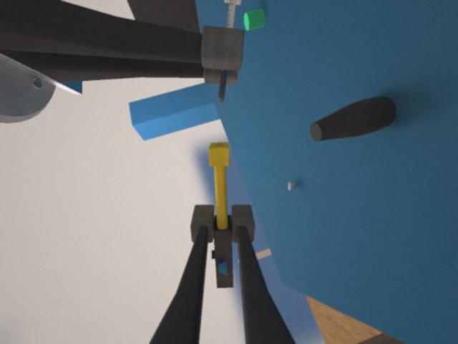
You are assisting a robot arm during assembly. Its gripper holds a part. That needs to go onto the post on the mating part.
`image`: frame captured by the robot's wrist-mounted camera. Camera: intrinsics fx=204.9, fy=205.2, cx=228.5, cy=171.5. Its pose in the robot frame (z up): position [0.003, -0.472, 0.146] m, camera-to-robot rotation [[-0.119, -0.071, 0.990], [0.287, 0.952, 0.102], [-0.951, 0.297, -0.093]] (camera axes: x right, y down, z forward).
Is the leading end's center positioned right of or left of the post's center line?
right

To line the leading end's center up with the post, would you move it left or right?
left

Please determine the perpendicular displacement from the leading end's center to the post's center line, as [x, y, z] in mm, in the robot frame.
[0.1, -0.7, 1.6]

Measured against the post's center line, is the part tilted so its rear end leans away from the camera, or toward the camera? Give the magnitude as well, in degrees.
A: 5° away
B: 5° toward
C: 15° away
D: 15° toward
C

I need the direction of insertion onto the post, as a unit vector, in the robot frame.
[0.00, -0.91, -0.41]

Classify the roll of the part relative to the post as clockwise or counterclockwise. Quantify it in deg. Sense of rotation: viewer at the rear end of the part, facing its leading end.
counterclockwise, 3°

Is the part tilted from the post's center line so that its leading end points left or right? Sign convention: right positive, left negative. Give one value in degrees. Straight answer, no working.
-9

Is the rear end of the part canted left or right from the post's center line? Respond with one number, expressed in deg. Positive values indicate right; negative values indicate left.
+9
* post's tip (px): (221, 100)
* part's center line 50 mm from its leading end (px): (223, 232)
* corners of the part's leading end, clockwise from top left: (210, 142), (228, 141), (229, 147), (208, 148)
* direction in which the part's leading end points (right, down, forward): [-0.03, -0.94, -0.33]

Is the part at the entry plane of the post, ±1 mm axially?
no
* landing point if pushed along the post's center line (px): (224, 100)
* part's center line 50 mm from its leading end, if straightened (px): (207, 245)
